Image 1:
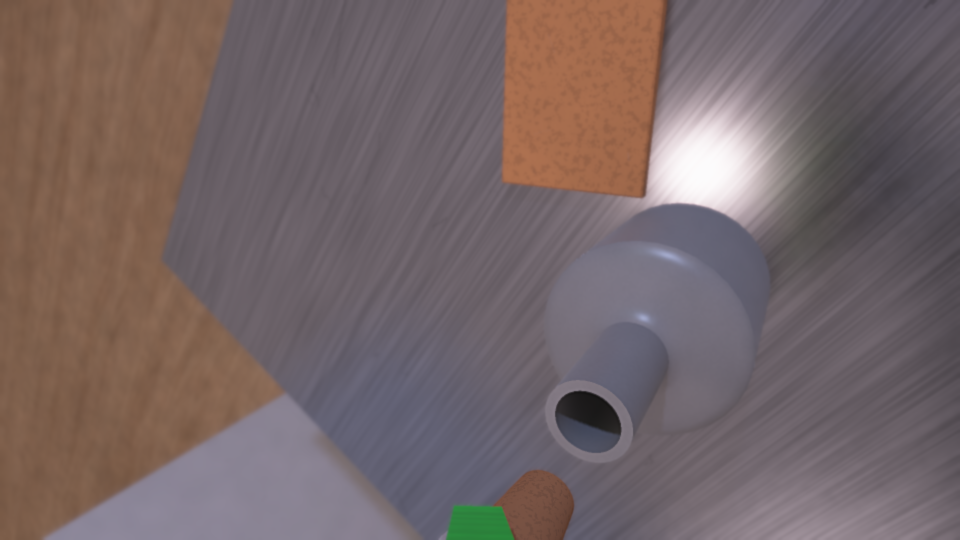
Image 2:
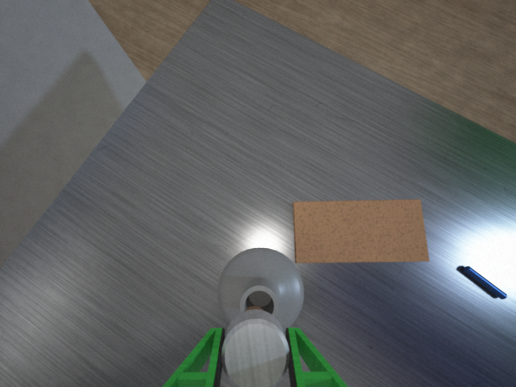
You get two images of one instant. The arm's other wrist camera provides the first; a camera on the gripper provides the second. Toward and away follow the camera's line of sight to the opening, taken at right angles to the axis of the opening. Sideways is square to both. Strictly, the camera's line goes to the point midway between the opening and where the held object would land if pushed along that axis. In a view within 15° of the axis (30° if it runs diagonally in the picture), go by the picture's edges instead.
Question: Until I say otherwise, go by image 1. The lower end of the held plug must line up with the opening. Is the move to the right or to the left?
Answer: left
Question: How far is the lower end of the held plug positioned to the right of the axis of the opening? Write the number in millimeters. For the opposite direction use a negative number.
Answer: +1
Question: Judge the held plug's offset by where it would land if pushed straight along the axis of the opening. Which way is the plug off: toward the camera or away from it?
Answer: Away from the camera, 1 mm.
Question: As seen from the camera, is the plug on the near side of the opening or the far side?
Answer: far
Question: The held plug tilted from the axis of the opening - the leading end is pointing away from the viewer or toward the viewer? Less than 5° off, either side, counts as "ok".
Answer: ok
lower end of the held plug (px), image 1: [545, 497]
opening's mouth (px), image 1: [587, 422]
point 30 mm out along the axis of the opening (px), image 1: [521, 522]
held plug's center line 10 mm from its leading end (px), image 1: [520, 536]
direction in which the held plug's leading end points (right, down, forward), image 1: [0.46, -0.24, 0.86]
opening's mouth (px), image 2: [259, 306]
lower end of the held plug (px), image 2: [254, 320]
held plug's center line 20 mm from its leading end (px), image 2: [254, 340]
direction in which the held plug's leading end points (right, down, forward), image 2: [-0.03, 0.18, 0.98]
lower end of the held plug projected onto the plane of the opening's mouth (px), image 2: [255, 307]
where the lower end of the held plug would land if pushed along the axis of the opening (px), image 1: [588, 429]
